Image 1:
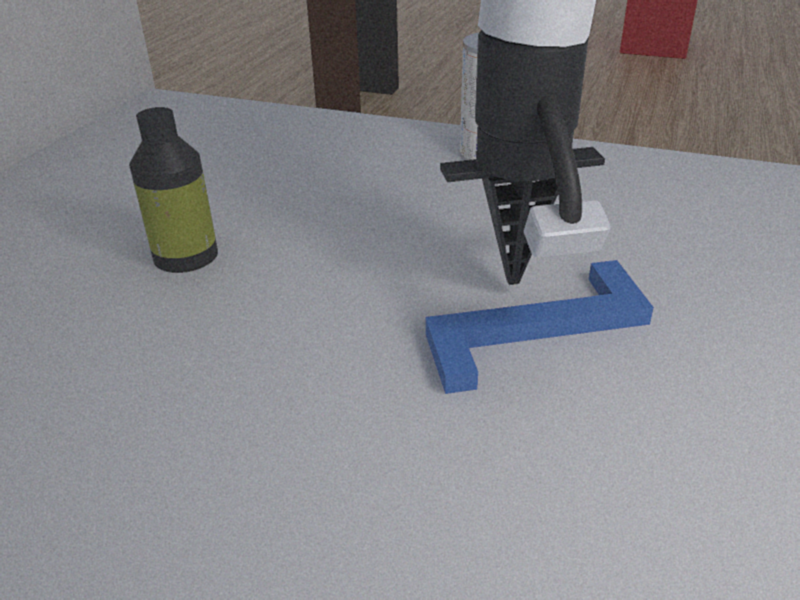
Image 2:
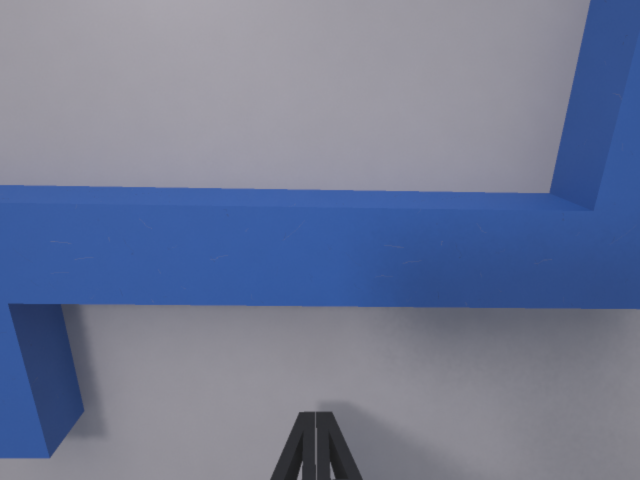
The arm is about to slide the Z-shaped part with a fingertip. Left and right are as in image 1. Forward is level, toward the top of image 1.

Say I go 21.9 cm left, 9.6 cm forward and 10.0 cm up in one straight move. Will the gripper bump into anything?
No.
